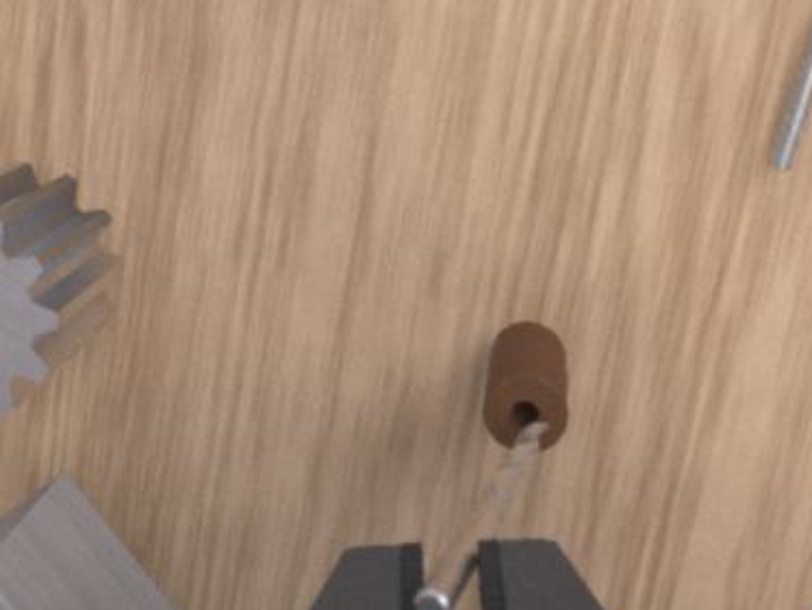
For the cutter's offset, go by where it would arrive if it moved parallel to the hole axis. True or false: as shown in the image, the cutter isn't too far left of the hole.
True
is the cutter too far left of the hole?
no
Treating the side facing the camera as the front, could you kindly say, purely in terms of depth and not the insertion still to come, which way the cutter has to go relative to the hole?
Toward the front
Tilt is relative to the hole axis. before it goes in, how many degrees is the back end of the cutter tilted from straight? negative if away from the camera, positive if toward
+10.4°
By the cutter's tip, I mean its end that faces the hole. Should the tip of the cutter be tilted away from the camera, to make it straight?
No
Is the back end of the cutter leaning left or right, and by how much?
Left, 10.5°
